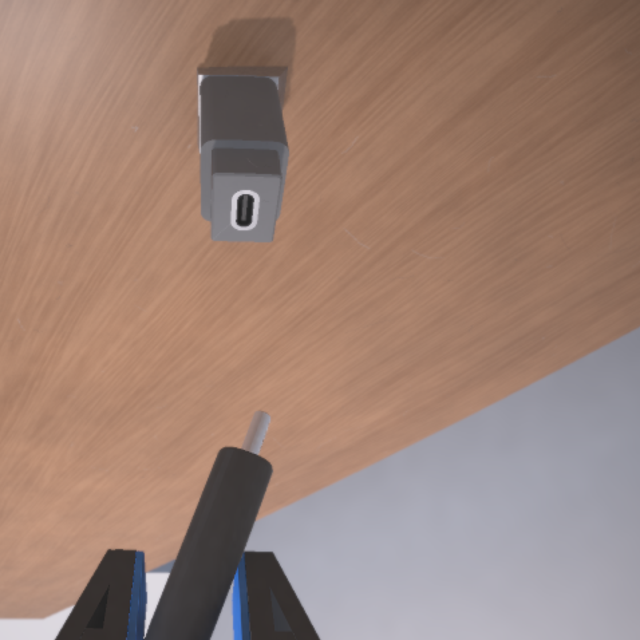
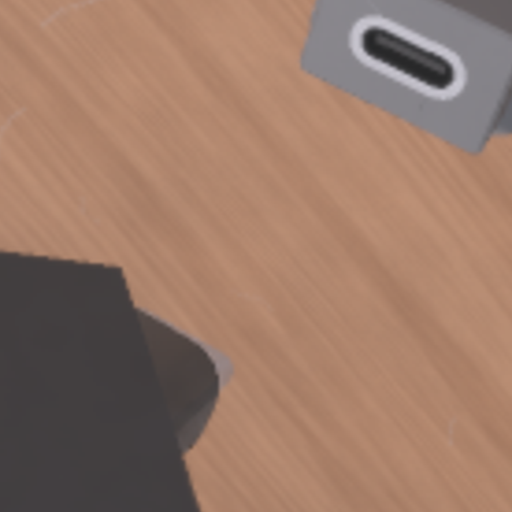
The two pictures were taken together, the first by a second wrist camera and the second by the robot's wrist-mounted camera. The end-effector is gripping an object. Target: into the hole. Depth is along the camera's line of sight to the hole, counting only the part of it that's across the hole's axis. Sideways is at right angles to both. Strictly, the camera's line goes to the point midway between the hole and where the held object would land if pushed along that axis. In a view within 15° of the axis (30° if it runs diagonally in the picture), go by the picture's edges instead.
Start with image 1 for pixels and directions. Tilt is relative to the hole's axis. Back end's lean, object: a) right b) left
b

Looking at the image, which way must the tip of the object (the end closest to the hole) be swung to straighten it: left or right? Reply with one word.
left

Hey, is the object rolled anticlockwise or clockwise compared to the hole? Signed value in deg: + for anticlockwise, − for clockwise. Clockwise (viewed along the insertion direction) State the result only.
-1

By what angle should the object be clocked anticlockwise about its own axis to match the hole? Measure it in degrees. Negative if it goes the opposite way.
1

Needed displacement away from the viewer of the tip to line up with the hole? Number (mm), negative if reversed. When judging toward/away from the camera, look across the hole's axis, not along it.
-0.6

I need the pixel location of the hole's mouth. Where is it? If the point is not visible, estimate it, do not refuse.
[244, 210]

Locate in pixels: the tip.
[260, 422]

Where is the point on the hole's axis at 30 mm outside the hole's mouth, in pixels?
[252, 339]

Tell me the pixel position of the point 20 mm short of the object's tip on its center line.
[214, 546]

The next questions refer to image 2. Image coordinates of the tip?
[178, 346]

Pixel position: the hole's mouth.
[407, 57]

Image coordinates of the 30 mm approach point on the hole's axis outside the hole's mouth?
[274, 231]

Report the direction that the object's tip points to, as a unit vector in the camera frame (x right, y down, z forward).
[0.48, -0.19, 0.86]

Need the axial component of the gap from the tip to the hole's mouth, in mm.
44.4 mm

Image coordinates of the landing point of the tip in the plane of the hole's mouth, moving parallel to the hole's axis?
[400, 61]

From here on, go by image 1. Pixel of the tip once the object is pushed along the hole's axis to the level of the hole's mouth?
[248, 212]

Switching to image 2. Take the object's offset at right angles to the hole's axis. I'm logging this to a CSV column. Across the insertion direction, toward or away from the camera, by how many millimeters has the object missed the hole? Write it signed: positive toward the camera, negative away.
-0.8

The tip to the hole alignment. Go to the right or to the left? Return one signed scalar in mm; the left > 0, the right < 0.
-0.3
